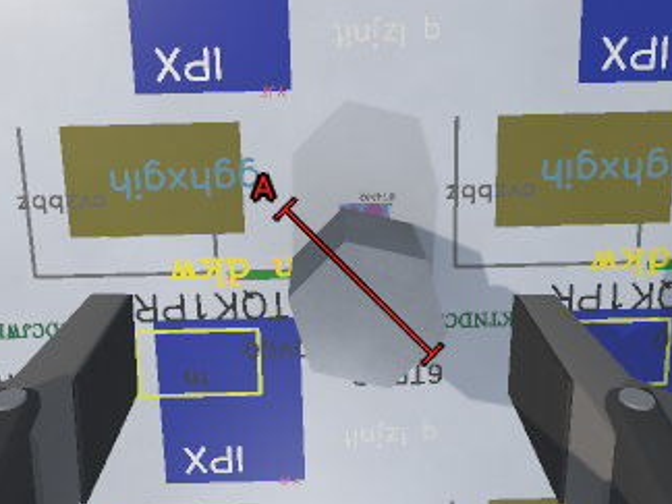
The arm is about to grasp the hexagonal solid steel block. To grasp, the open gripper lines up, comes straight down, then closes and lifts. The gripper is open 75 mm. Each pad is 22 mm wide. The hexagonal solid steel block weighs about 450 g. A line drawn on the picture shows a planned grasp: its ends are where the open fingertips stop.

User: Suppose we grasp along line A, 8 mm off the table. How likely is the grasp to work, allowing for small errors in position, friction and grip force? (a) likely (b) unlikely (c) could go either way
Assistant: a
